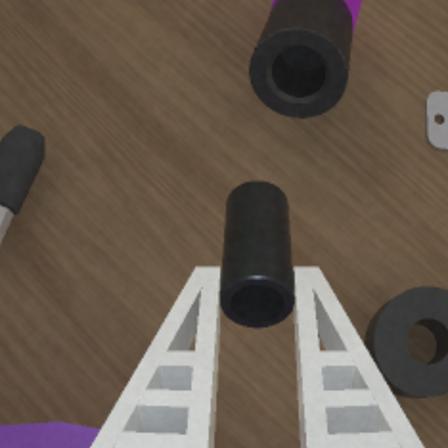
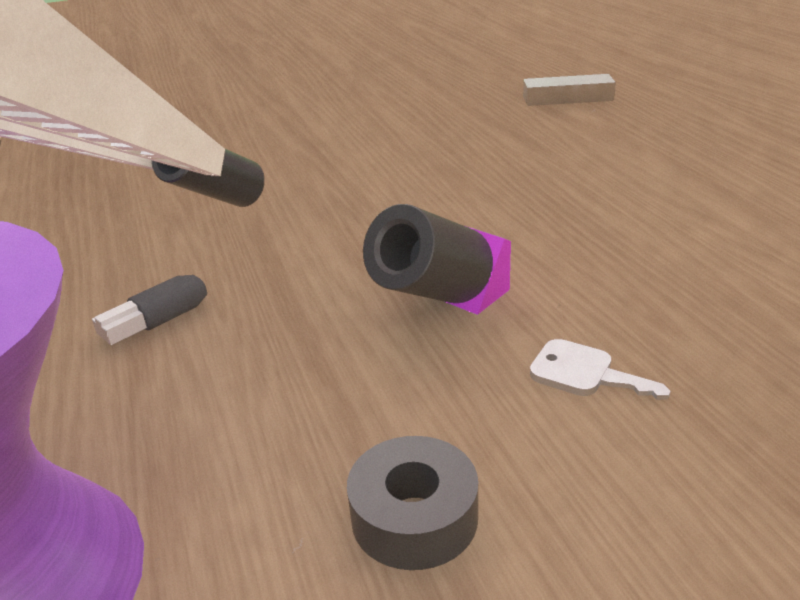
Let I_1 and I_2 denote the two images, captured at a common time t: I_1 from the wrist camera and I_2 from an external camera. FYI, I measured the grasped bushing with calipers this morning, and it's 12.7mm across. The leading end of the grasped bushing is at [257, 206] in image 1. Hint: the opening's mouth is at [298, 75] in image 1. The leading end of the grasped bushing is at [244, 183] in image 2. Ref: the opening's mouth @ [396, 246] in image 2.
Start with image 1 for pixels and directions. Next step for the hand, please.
Swing the grasped bushing's back end 9 degrees to the left and 2 degrees away from the viewer, pivoting on its leading end. Shift the grasped bushing 4.1 mm away from the viewer. Then guide it straight in.
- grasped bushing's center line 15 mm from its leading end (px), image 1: [257, 254]
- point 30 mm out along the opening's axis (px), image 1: [285, 124]
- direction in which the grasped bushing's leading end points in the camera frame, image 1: [0.00, -0.50, 0.87]
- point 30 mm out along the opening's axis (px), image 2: [341, 229]
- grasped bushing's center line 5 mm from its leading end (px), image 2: [232, 178]
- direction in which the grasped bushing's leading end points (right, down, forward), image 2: [0.43, 0.08, 0.90]
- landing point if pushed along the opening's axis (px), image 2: [398, 234]
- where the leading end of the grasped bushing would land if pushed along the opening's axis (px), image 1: [297, 61]
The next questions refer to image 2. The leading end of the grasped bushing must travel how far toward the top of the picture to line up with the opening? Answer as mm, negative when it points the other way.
-4.2
